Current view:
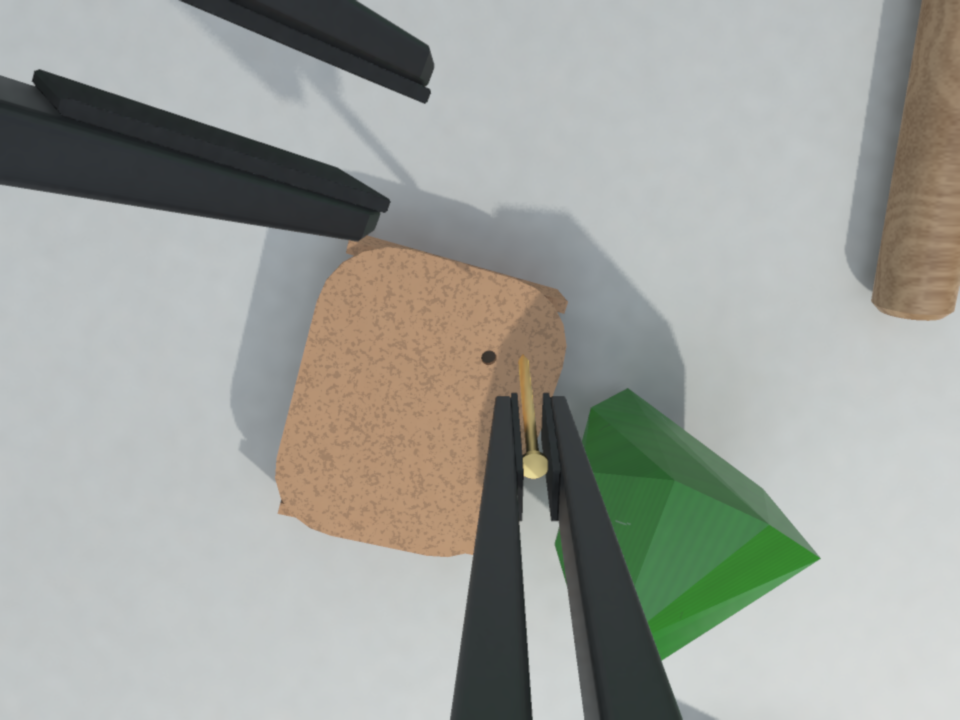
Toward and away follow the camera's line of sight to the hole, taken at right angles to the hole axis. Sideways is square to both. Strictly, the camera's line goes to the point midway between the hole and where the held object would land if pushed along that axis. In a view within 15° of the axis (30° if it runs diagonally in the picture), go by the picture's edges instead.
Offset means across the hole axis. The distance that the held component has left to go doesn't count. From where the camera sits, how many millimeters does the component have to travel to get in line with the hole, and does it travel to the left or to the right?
7.2 mm, to the left

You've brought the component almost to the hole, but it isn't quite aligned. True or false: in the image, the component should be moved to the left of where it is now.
True

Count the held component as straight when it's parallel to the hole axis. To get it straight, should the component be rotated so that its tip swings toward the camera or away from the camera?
Away from the camera

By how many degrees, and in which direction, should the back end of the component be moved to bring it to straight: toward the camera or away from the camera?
6°, toward the camera

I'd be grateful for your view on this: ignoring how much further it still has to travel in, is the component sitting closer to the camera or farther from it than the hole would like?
closer

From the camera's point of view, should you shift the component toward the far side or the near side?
The far side

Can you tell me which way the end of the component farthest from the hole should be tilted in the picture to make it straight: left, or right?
Right

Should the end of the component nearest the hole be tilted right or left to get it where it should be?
left

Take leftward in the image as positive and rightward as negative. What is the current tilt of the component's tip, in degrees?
-9°
